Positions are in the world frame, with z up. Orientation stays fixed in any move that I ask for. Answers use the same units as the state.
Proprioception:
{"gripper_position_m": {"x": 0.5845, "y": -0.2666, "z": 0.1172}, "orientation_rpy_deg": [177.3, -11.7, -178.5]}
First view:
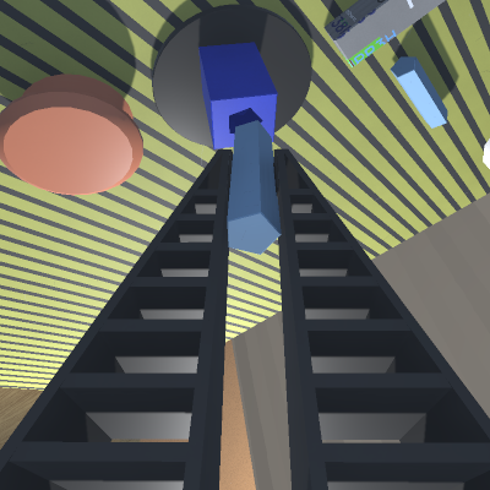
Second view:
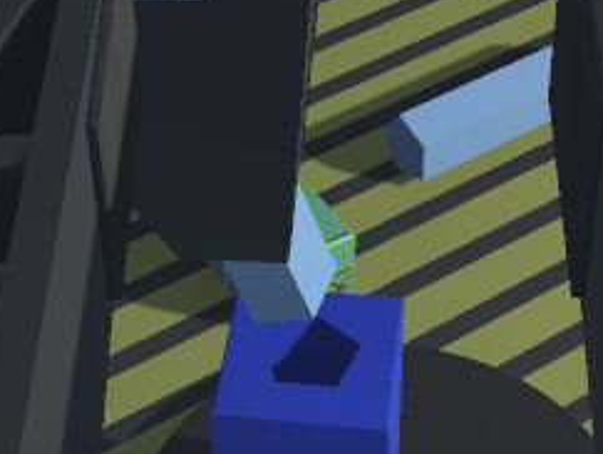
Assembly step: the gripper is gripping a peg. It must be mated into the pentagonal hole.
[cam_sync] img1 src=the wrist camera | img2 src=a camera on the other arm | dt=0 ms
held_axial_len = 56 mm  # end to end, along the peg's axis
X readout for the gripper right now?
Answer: 0.5845 m
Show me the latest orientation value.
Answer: [177.3, -11.7, -178.5]
